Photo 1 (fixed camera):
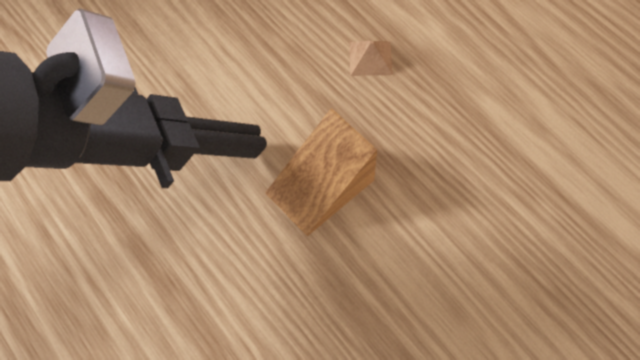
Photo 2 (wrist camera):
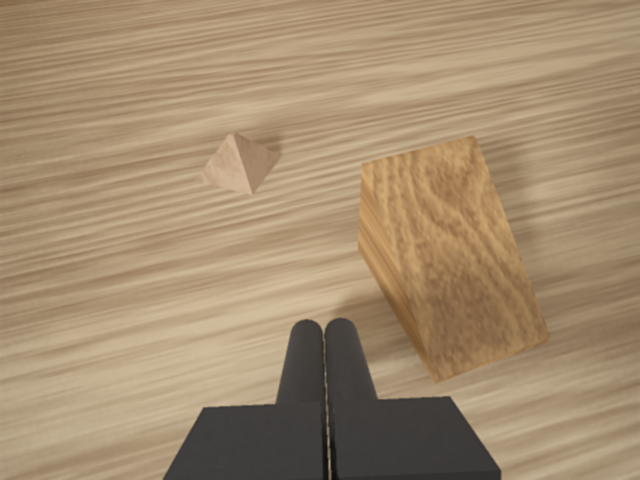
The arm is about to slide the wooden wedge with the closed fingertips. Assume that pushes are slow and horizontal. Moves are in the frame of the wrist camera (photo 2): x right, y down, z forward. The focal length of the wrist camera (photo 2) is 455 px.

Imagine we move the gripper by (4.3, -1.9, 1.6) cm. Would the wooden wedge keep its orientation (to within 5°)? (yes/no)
no
